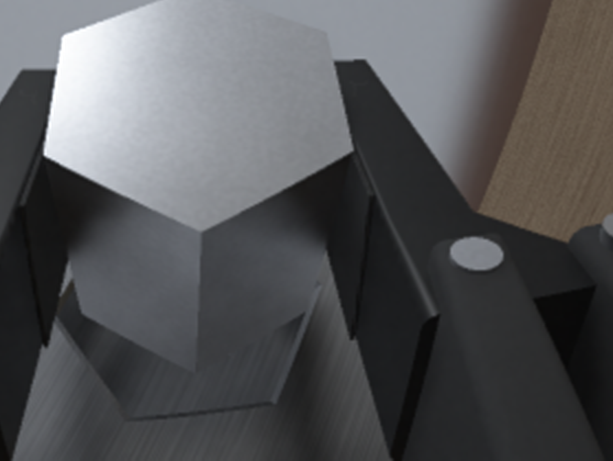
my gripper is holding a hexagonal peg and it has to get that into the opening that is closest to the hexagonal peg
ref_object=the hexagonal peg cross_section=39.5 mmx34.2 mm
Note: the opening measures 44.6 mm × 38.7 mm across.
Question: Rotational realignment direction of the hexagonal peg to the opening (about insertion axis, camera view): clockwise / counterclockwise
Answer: clockwise

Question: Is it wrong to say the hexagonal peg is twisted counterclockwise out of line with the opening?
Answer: No

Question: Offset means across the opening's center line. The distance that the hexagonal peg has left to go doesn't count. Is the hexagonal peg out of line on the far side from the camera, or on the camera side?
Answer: On the far side from the camera, 3 mm.

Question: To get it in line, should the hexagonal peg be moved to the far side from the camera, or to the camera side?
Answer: To the camera side, 3 mm.

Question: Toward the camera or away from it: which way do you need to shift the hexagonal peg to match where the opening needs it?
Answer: Toward

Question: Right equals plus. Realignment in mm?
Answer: -1 mm

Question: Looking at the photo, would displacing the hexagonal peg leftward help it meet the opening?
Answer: Yes

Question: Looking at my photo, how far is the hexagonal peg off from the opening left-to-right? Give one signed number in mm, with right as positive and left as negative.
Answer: +1 mm

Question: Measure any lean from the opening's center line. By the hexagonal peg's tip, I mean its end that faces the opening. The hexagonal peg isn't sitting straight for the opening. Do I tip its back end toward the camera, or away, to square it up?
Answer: Toward

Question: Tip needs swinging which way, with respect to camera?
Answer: Away from the camera.

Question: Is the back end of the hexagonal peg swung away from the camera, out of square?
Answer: Yes
